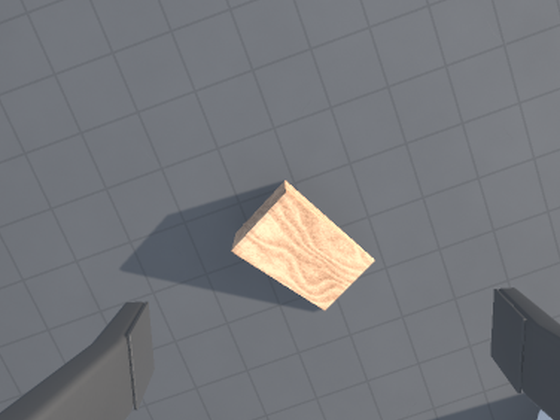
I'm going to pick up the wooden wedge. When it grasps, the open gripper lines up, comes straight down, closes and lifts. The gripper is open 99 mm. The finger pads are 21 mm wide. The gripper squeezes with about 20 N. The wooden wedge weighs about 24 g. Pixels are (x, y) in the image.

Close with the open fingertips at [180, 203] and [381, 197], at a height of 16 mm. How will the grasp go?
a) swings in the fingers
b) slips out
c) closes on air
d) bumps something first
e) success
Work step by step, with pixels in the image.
Way in: clear.
The fingers overlap it by 13 mm from their tips.
They meet a corner or a slope.
That's too steep for friction to hold.
Answer: b
